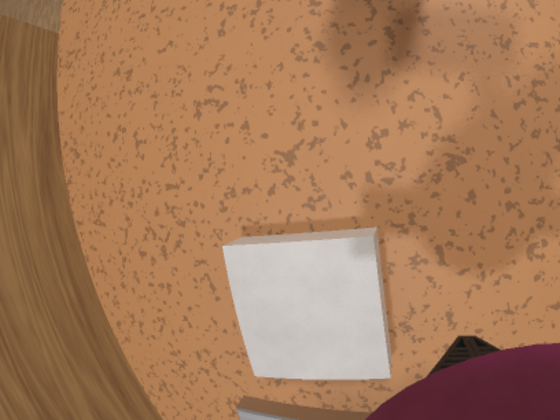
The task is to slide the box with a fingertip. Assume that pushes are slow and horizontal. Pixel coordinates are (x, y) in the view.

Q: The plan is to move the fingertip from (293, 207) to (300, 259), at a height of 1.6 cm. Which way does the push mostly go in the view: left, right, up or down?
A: down

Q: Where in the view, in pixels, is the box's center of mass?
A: (310, 308)

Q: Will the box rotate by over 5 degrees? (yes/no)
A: no
